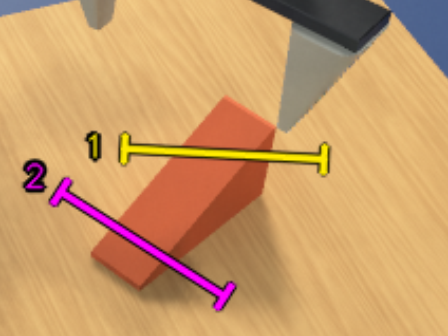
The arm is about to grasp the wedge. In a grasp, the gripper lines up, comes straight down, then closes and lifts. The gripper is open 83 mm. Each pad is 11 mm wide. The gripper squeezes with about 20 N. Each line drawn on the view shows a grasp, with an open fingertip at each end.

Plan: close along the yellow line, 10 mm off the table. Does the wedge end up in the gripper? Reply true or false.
false
